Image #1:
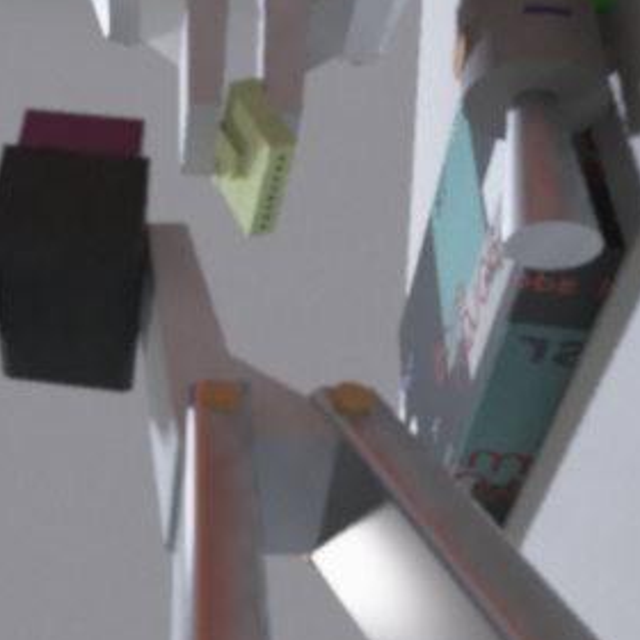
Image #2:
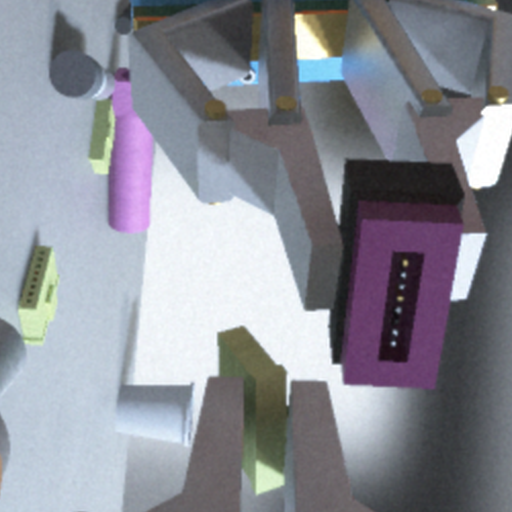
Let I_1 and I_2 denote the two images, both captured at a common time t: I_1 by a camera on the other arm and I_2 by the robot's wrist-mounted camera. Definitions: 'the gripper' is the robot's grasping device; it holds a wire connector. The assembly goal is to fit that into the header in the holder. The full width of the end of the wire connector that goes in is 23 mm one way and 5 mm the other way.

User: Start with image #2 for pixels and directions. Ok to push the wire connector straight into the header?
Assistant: No. Tilt the wire connector's back end 26.2 degrees to the left and 4.0 degrees toward the viewer, pivoting on its leading end. Roll it 2.9 degrees clockwise, as seen from its back end. Shift the wire connector 31.3 mm to the right and 4.9 mm toward the viewer. Then slide it straight in.

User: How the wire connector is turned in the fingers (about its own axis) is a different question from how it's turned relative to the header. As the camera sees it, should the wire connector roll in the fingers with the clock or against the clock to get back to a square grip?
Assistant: with the clock

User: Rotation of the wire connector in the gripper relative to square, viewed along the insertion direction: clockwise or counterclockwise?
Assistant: Counterclockwise
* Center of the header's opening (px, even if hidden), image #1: (85, 192)
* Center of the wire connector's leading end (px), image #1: (272, 193)
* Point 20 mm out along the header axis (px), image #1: (101, 103)
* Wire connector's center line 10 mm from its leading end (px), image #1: (247, 151)
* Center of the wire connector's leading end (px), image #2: (230, 381)
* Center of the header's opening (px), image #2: (400, 308)
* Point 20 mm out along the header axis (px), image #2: (414, 374)
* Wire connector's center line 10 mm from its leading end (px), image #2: (255, 414)
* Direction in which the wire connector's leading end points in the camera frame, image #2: [-0.45, -0.48, 0.76]
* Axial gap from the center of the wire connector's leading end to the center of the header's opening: 11.6 mm
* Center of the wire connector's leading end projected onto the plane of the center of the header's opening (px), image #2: (232, 343)
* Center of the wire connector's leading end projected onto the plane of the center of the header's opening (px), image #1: (271, 248)

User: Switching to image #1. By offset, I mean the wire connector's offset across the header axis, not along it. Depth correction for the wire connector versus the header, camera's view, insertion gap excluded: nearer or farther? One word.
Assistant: nearer
